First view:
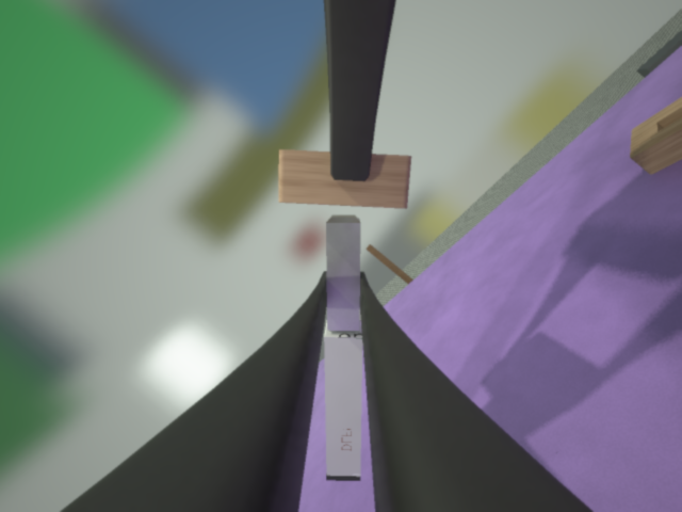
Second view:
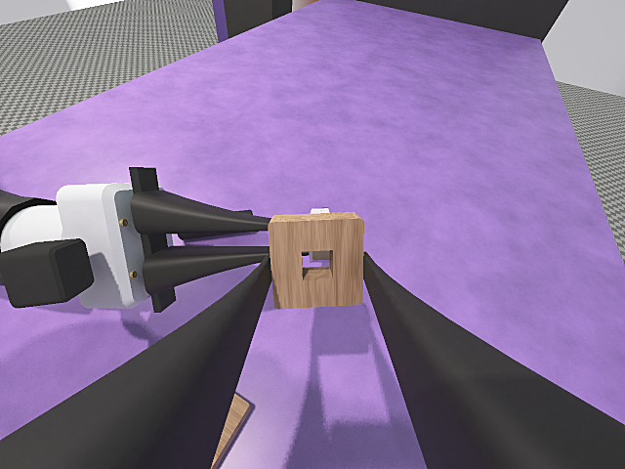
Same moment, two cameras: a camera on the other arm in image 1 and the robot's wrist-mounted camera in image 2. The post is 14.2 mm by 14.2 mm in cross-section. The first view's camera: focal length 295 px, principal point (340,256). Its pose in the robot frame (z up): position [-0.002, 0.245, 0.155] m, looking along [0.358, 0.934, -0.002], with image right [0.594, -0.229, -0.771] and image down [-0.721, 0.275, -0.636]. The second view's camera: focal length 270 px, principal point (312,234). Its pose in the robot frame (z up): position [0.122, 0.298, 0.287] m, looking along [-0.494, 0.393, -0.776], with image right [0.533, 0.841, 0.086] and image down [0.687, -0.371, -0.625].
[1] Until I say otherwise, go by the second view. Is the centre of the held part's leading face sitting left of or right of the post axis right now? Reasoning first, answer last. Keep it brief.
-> Leading end at (315,253), post at (321,251)
Gap along the axis ≈ 4.6 mm
Pushed straight on, it lands at (315,251)
Its miss has a component of 6.0 px left
Scale that way ≈ 1.78 px/mm
Offset = 6.0 / 1.78 = 3.4 mm
So: Left

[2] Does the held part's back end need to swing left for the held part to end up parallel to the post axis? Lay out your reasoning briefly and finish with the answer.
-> Leading end at (315,253)
10 mm back along its center line: (316,260)
If it were straight, that would be at (315,259)
The difference has a component of 1.3 px right
At about 1.97 px/mm, that's 1.3 / 1.97 = 0.7 mm
Its back end leans asin(0.7 / 10) = 4° that way, so its leading end points left
So: Yes

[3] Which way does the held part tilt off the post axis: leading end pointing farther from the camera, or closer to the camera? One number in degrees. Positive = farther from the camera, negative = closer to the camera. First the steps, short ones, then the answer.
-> If it were straight, the held part would be seen about 17° from end-on
It's seen about 19° from end-on
Its back end leans 19 - 17 = 2° farther from the camera, so its leading end points closer to the camera
So: -2
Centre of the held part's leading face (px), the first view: (343,205)
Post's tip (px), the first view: (343,216)
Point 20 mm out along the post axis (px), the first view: (343,167)
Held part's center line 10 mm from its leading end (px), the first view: (344,180)
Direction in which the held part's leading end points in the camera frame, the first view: [-0.05, 0.98, 0.17]
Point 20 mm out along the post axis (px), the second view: (322,262)
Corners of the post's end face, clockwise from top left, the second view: (312,242), (330,242), (330,259), (312,260)
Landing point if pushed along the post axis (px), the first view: (343,216)
